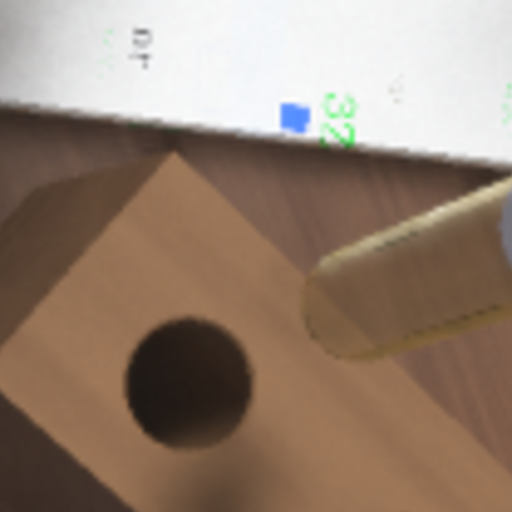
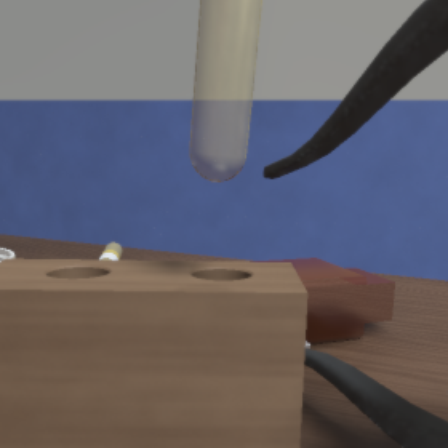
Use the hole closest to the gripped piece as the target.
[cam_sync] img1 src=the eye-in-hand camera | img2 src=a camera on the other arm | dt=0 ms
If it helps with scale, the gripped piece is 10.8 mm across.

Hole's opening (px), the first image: [190, 385]
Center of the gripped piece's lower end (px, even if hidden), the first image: [339, 311]
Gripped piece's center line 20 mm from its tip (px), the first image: [419, 282]
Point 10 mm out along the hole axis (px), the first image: [225, 384]
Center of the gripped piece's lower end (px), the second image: [215, 181]
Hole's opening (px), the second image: [221, 273]
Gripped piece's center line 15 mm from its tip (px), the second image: [222, 97]
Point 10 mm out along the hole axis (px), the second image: [222, 227]
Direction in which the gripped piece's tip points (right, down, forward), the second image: [-0.11, 0.94, 0.33]
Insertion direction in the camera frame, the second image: [-0.02, 0.96, 0.29]
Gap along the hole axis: 20 mm
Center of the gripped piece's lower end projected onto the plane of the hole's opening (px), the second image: [215, 284]
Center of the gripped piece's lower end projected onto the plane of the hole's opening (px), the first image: [263, 319]

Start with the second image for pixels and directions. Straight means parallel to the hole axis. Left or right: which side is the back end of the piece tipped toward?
Right

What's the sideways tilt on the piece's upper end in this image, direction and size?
Right, 5°

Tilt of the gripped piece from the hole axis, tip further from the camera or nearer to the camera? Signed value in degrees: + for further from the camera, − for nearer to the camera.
3

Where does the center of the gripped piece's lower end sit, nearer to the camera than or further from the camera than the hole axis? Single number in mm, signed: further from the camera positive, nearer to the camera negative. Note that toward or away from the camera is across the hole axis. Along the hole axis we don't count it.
-10

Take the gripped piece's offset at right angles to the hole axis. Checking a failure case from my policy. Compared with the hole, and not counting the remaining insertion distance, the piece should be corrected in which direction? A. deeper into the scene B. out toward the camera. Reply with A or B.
A
